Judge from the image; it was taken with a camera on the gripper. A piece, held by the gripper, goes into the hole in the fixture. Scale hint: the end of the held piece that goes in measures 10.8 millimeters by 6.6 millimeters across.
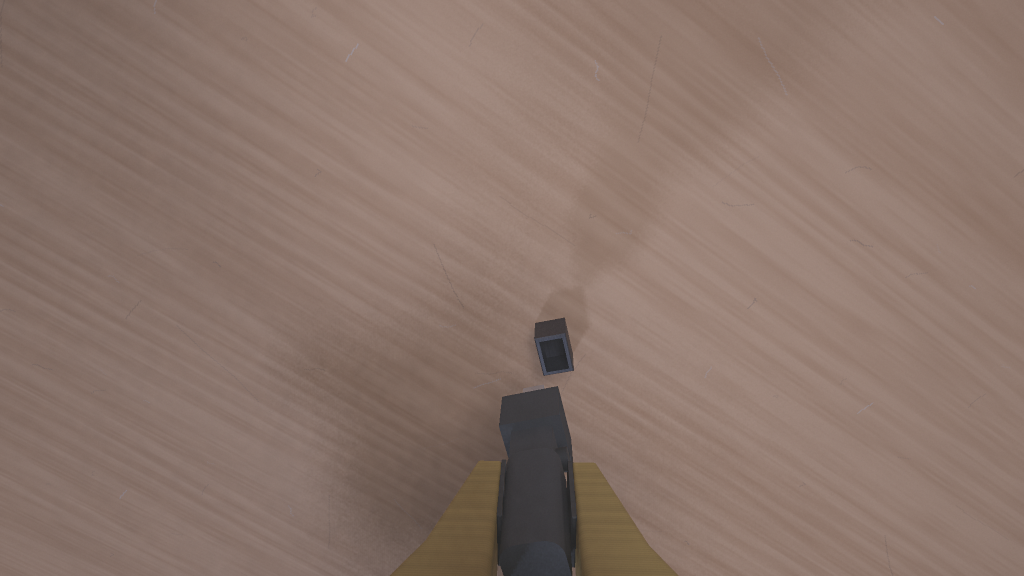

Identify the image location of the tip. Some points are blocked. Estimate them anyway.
(537, 399)
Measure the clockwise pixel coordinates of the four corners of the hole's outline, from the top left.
(539, 342), (562, 337), (569, 368), (546, 372)
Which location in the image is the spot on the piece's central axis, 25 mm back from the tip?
(536, 448)
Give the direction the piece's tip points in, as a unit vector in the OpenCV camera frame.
[0.04, -0.36, 0.93]
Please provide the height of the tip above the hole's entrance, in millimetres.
19.3
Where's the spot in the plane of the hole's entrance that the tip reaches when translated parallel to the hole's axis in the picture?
(538, 368)
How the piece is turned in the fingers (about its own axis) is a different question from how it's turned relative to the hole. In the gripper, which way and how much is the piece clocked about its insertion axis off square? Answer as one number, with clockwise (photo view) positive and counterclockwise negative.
-13°
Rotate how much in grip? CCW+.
-13°
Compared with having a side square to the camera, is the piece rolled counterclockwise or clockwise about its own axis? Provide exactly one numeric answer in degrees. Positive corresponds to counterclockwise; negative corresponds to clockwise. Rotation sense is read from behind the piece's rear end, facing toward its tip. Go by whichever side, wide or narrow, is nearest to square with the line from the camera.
13
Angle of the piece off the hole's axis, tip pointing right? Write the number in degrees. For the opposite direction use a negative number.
-1
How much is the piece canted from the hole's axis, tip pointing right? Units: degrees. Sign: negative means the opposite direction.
-1
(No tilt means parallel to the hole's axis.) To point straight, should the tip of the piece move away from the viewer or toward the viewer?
toward
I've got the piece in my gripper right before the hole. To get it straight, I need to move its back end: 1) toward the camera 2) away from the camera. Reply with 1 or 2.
2
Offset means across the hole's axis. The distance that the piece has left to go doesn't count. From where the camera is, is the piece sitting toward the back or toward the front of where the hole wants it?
back
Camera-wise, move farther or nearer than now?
Nearer
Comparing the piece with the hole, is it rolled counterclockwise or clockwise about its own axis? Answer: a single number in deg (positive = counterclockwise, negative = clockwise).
1
